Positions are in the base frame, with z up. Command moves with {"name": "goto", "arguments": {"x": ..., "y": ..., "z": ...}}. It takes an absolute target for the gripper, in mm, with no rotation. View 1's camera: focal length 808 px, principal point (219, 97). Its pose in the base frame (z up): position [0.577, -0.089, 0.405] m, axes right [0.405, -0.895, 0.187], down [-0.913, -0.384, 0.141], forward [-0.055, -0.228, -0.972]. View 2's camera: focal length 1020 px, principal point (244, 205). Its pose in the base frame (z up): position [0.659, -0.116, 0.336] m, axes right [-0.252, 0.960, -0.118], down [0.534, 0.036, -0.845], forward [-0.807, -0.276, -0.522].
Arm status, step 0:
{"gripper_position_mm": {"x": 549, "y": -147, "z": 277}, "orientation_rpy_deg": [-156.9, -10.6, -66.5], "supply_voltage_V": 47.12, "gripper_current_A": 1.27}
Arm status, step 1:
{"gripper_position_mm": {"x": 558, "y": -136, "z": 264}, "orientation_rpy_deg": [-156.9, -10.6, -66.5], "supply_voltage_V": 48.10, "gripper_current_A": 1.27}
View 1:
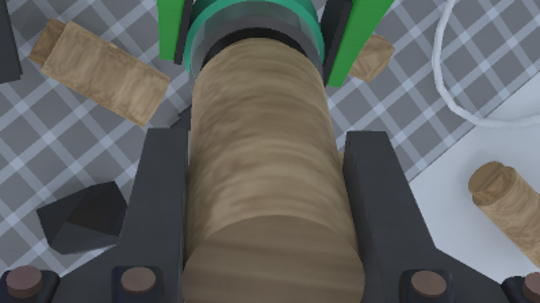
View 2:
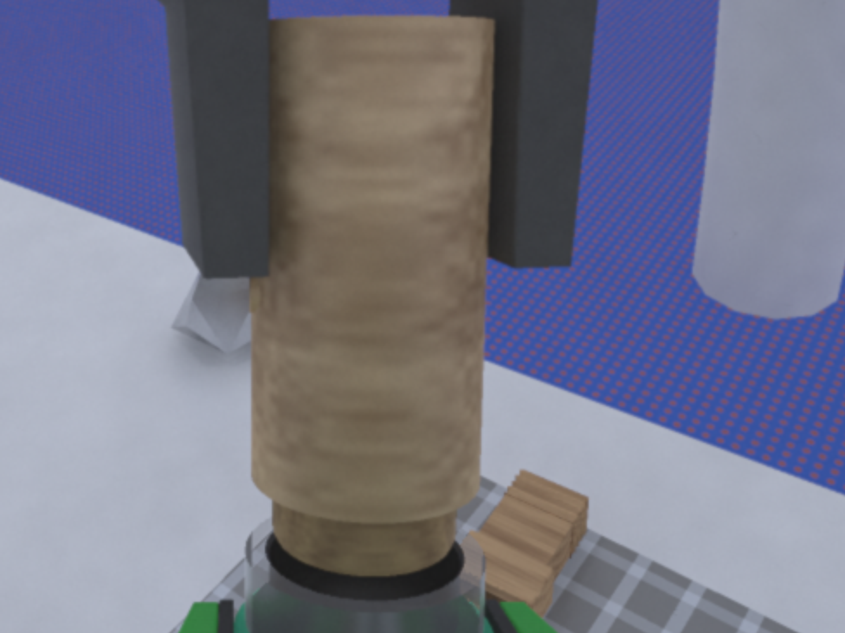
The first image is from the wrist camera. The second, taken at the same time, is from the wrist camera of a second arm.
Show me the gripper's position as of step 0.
{"x": 549, "y": -147, "z": 277}
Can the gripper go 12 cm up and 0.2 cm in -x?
{"name": "goto", "arguments": {"x": 556, "y": -136, "z": 384}}
